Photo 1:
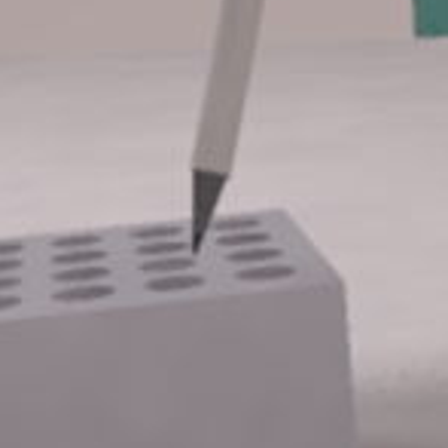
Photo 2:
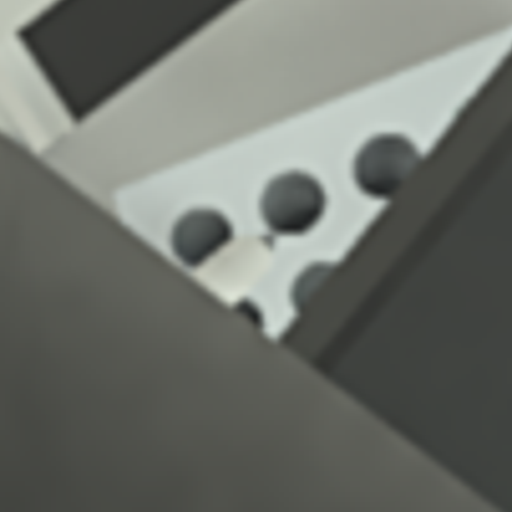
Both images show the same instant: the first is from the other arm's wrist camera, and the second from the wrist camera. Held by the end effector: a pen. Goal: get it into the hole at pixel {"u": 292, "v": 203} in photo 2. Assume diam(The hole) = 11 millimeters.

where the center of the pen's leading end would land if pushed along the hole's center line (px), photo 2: (276, 237)
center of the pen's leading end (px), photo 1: (194, 254)
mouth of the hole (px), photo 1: (175, 283)
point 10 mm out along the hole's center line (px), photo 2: (288, 194)
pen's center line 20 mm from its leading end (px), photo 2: (237, 267)
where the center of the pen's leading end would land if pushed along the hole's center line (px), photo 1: (196, 275)

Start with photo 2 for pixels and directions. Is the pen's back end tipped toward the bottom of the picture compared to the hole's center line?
yes

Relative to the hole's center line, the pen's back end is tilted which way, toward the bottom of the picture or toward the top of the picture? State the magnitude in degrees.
down, 21°

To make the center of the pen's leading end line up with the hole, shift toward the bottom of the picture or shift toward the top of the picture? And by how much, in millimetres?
up, 6 mm
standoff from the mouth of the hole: 4 mm

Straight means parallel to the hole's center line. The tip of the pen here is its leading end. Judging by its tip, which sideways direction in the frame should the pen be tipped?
Left

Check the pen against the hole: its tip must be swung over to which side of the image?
Left

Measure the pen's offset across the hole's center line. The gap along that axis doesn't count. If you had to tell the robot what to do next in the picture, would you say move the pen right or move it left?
I'd say move it right.

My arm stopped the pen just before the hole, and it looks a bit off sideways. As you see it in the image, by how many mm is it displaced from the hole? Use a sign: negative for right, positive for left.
+2 mm
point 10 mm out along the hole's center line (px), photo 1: (168, 225)
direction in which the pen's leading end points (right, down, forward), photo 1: [-0.19, 0.98, 0.04]
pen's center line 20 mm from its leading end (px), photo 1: (216, 141)
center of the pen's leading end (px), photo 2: (275, 235)

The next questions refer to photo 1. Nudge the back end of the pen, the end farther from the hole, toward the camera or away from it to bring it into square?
Toward the camera

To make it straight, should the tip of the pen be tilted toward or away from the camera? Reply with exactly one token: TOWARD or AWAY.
AWAY
